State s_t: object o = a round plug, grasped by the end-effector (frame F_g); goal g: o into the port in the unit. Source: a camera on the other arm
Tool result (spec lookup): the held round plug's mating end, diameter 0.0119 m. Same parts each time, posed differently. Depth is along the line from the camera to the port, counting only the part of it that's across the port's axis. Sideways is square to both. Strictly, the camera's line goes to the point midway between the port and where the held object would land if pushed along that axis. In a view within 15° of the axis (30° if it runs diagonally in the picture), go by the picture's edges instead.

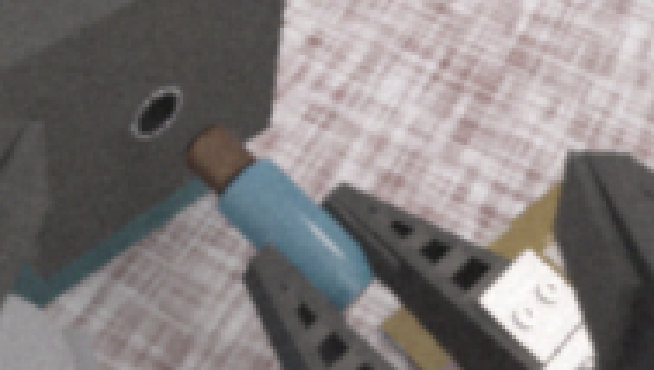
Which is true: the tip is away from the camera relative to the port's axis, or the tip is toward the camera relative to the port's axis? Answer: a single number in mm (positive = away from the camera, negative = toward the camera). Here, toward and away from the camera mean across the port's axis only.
-4
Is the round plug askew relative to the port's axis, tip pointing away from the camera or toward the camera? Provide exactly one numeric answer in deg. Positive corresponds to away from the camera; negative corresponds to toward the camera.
-10
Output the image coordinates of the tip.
(199, 139)

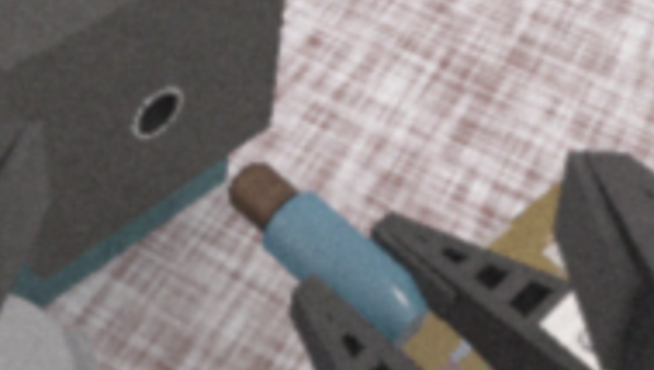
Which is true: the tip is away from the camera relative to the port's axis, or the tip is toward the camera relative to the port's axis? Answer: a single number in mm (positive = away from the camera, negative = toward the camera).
-2
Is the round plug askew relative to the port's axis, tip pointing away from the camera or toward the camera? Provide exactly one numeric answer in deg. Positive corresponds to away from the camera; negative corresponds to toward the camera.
0
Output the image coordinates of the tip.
(243, 178)

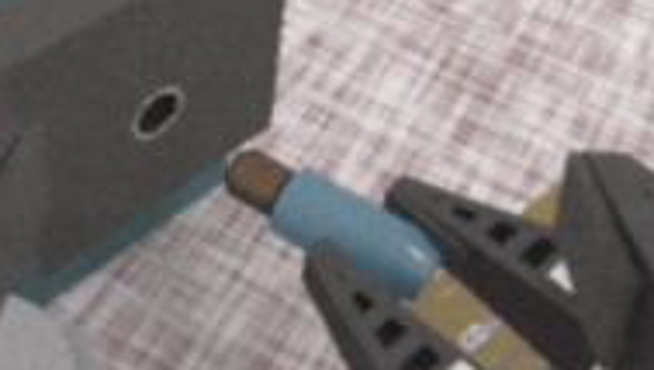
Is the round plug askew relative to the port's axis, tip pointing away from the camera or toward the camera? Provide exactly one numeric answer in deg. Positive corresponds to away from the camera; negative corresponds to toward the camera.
-6
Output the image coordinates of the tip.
(235, 167)
